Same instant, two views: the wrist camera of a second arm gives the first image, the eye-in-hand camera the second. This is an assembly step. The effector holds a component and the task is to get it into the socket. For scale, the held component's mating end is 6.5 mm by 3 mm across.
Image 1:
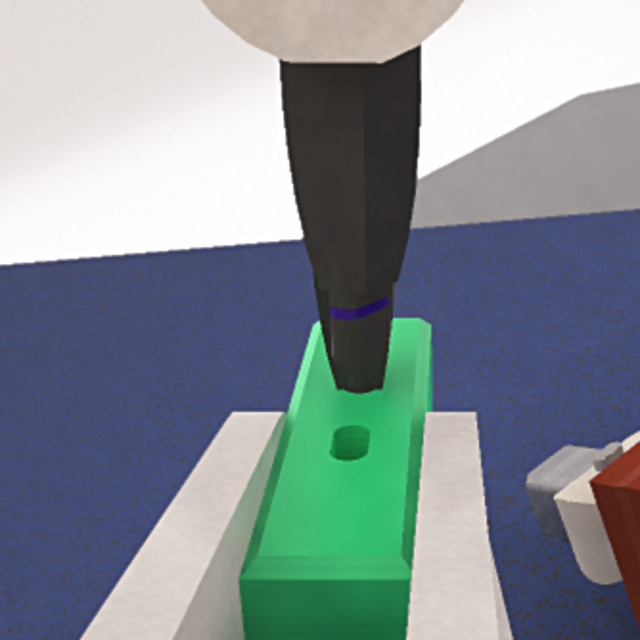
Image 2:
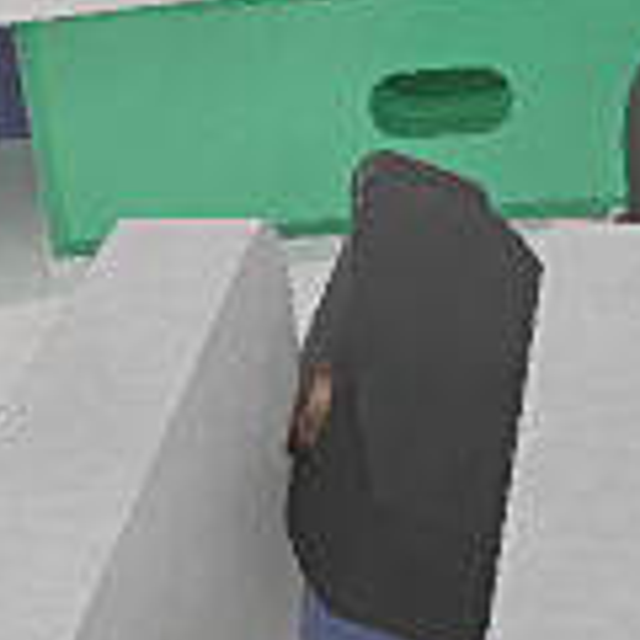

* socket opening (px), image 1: (350, 442)
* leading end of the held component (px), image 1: (361, 354)
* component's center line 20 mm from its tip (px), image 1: (353, 111)
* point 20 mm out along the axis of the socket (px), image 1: (339, 222)
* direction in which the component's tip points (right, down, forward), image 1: [0.00, 0.92, 0.39]
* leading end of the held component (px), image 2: (421, 193)
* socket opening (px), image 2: (440, 103)
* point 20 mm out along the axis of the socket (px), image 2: (403, 255)
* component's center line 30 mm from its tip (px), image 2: (424, 471)
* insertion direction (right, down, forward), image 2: [0.00, -0.36, 0.93]
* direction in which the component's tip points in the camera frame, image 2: [-0.09, -0.36, 0.93]
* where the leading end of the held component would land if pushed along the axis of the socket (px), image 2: (436, 130)
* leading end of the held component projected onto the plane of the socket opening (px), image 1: (365, 444)
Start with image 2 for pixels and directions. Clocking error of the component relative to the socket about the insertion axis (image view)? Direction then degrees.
CW 28 deg
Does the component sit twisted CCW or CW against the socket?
It sits twisted 28° CW.
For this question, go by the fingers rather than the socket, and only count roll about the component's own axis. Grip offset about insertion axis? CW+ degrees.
+23°
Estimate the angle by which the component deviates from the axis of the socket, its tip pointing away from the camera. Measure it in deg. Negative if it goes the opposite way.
+2
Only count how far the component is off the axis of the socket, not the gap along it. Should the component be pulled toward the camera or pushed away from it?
pulled
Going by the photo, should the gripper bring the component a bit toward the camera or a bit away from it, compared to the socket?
A bit toward the camera, 1.4 mm.
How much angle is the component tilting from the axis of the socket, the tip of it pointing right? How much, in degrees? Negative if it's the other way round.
-5
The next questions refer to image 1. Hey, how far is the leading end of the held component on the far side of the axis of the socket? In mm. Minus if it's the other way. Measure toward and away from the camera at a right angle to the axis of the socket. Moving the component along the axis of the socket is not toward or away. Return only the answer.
-0.5
